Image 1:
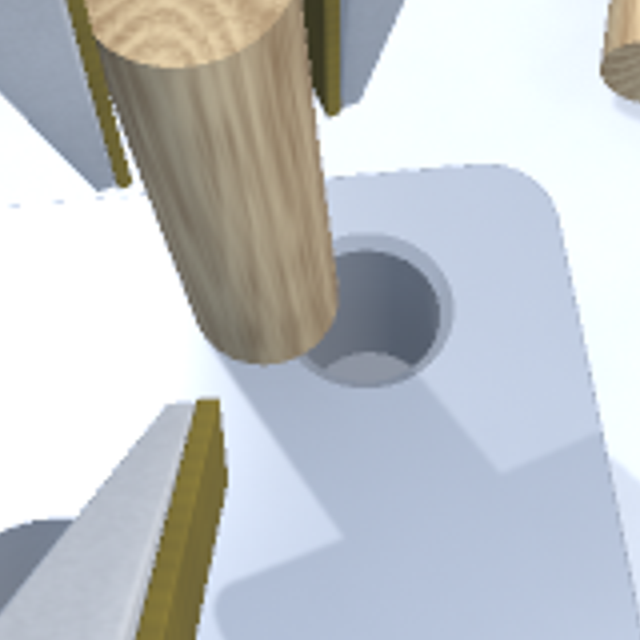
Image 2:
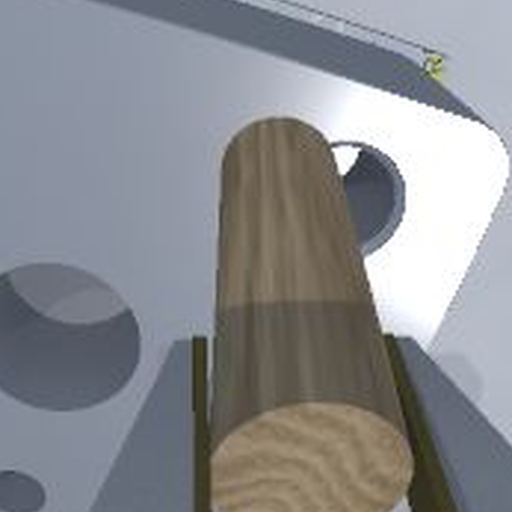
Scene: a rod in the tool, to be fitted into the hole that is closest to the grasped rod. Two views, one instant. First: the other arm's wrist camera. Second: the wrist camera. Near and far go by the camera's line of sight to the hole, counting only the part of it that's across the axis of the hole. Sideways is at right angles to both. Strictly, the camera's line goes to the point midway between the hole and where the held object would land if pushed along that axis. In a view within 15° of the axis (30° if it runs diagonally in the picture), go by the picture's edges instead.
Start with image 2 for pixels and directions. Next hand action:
Swing the rod's tail end 4° right and 3° closer to the camera, pivoting on its tip. Shift the rod 9.6 mm right and 12.0 mm farther from the camera. Then guide it straight in.
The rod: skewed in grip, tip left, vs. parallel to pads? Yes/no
no
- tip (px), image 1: x=265, y=296
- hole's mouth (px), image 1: x=366, y=308
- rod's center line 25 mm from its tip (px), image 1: x=246, y=222
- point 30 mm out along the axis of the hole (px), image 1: x=362, y=203
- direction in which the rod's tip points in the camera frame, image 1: [-0.01, 0.49, 0.87]
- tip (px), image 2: x=278, y=170
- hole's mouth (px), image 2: x=343, y=203
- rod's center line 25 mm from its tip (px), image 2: x=286, y=233
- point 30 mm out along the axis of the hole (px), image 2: x=374, y=273
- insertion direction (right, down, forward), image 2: [0.00, -0.37, 0.93]
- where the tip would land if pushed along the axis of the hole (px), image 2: x=278, y=168
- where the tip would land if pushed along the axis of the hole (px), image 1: x=265, y=299
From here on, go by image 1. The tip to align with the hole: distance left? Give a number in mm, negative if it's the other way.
-15.0
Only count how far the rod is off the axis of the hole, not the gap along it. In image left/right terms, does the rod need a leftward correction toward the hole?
No
